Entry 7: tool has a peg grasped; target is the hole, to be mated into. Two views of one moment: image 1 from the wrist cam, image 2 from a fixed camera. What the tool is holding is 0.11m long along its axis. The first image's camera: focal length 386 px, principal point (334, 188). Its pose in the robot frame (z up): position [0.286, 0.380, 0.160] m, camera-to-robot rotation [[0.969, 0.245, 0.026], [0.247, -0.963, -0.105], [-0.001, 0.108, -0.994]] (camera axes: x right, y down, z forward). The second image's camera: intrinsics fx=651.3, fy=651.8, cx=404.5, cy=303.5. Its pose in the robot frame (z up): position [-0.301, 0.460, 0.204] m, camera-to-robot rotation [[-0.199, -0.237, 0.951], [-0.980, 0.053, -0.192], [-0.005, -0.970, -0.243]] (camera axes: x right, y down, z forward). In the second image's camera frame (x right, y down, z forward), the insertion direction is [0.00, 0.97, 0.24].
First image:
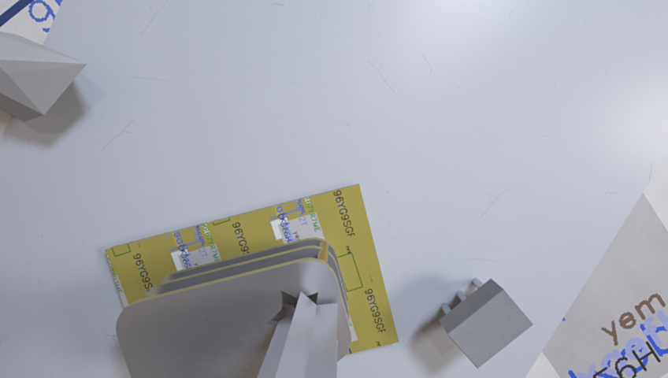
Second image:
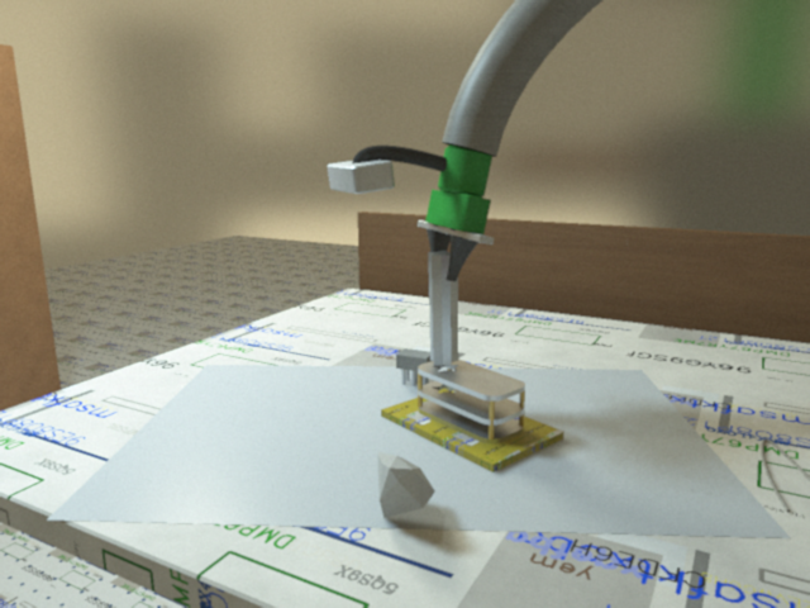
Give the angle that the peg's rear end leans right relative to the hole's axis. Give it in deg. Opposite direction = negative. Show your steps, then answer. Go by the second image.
Tip at (443, 361)
50 mm back along its center line: (443, 313)
If it were straight, that would be at (444, 313)
The difference has a component of 1.1 px left
At about 1.02 px/mm, that's 1.1 / 1.02 = 1.1 mm
Its rear end leans asin(1.1 / 50) = 1° that way, so its tip points right
Answer: -1
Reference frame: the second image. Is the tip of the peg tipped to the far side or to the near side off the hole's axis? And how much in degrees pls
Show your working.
If it were straight, the peg would be seen about 71° from end-on
It's seen about 69° from end-on
Its rear end leans 71 - 69 = 2° to the near side, so its tip points to the far side
Answer: 2° to the far side
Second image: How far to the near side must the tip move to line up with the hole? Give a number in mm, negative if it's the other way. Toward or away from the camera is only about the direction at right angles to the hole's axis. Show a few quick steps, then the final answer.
The second image: tip at (443, 361), hole at (446, 367)
The first image: tip at (311, 321), hole at (297, 316)
Let g be the gap along the axis, d the offset away from the second image's camera, and s the offset to the right in the second image
s ≈ -2.2 mm
In the second image it looks 5.3 mm out along the axis: 0.94 g + 0.33 d = 5.3
In the first image it looks 6.5 mm across the axis (right is positive): 0.96 d - 0.29 s = 6.5
Solving: g = 3.5 mm, d = 6.1 mm
Answer: 6.1
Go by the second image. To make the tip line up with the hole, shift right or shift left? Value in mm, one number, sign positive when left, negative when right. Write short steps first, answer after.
Tip at (443, 361), hole at (446, 367)
Gap along the axis ≈ 3.5 mm
Pushed straight in, it lands at (443, 365)
Its miss has a component of 2.2 px left
Scale that way ≈ 1.01 px/mm
Offset = 2.2 / 1.01 = 2.2 mm
Answer: -2.2
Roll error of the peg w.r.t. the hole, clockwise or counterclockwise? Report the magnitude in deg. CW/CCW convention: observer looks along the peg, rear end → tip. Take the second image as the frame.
15° clockwise
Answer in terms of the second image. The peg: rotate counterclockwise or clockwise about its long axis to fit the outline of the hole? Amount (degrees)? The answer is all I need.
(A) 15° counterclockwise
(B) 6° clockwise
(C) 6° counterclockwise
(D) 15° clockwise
A
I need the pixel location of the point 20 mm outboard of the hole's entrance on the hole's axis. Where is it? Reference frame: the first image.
(293, 337)
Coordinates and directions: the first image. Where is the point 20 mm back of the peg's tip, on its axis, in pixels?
(307, 342)
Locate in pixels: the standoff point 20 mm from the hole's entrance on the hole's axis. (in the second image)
(446, 347)
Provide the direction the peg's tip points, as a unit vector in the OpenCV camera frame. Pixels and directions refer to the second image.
[0.03, 0.96, 0.27]
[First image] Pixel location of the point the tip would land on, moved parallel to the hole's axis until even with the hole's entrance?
(311, 318)
